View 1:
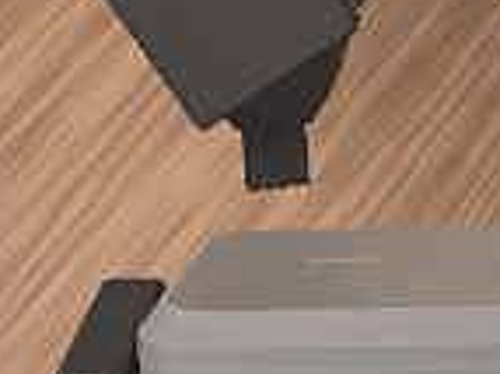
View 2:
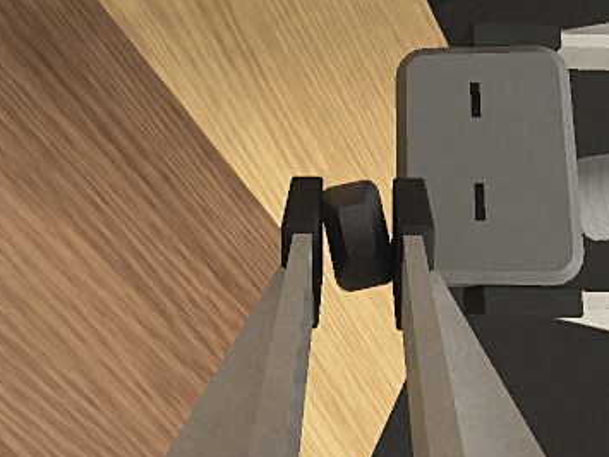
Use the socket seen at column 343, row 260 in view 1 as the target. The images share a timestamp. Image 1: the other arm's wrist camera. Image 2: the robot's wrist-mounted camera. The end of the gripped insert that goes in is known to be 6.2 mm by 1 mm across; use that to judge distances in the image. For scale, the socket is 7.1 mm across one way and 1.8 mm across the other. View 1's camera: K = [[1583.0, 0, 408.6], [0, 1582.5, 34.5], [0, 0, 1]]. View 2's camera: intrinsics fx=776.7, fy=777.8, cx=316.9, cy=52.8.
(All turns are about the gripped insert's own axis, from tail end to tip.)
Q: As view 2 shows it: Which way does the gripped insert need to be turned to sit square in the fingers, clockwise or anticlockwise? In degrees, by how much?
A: 12.8° clockwise
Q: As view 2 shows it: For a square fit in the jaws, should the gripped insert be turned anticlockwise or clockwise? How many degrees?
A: 12.8° clockwise
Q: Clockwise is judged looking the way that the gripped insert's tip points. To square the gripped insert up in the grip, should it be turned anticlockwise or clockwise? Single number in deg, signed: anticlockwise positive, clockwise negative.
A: -12.8
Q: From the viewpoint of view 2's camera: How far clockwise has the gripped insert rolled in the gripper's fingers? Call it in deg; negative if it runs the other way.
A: -12.8
